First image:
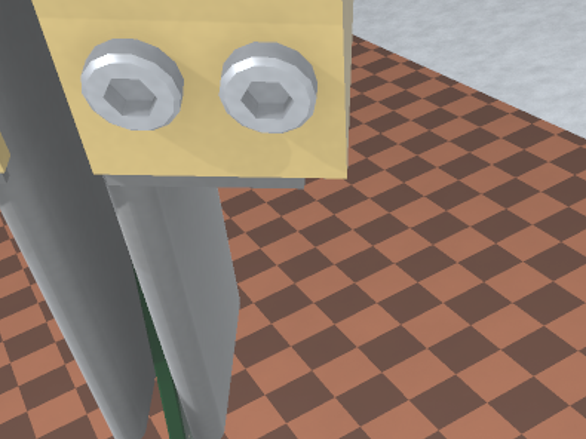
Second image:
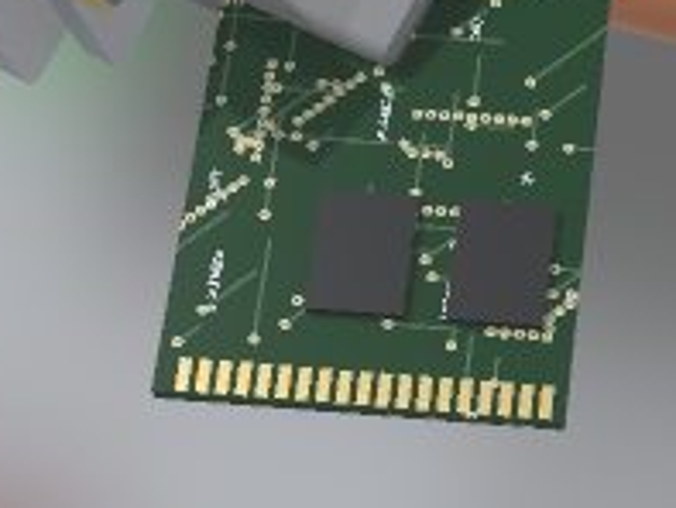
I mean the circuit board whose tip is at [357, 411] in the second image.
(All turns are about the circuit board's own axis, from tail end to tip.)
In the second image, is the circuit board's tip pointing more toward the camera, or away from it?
toward

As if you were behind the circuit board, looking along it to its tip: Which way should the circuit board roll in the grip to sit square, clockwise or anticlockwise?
clockwise
